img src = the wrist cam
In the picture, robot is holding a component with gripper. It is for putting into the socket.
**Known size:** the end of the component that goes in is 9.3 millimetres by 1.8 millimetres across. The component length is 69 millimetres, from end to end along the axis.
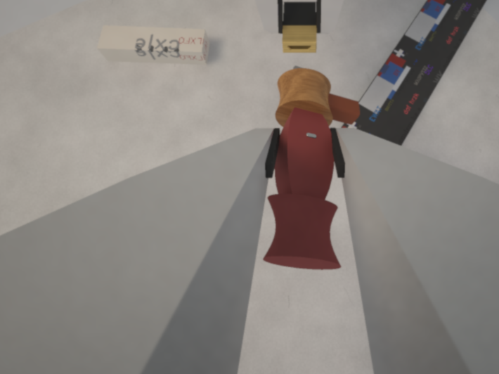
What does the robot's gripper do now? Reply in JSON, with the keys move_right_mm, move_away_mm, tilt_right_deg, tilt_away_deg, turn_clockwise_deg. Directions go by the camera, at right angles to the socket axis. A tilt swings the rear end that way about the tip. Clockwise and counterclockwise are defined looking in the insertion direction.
{"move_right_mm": -1.9, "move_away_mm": 8.7, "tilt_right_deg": 0, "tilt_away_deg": 7, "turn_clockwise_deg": -22}
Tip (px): (304, 70)
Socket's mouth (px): (299, 47)
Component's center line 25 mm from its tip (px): (304, 123)
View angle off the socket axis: 47°
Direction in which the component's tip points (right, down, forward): [0.01, -0.81, 0.58]
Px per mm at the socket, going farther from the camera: 1.7
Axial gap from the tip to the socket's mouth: 18.9 mm
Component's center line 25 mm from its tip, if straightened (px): (304, 128)
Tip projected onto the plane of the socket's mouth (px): (304, 32)
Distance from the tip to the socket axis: 8.9 mm
